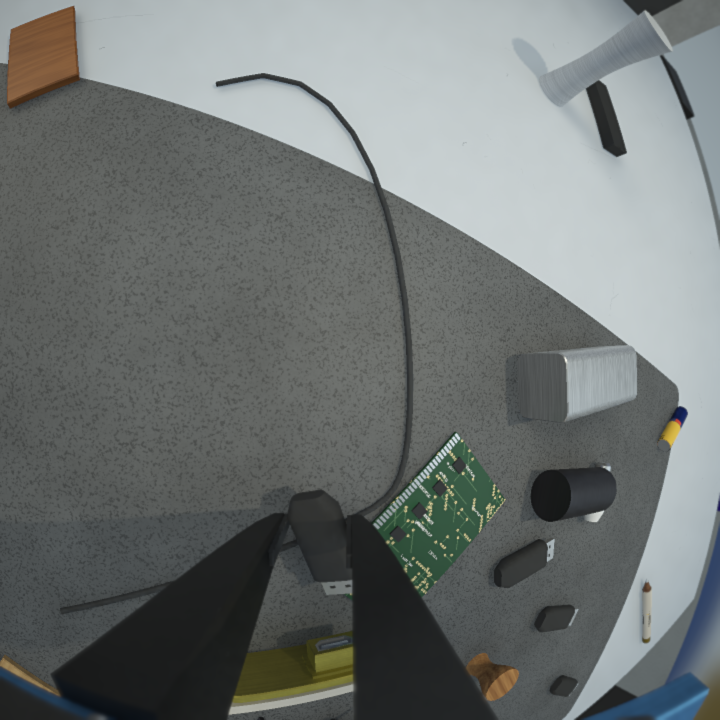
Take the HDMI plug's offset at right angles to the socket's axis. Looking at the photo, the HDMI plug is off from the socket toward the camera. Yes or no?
No
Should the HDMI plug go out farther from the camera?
No
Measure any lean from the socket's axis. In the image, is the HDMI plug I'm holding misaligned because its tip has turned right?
Yes
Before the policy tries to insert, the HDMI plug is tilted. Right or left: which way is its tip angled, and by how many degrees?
Right, 16 degrees
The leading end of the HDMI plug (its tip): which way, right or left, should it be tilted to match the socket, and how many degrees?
Left, 16°
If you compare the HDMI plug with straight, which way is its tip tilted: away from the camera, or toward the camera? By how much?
Away from the camera, 8 degrees
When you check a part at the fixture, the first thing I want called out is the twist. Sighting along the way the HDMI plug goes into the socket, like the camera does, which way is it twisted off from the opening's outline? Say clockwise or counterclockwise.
clockwise
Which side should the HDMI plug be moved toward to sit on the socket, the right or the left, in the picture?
left
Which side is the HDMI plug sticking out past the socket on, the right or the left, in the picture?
right
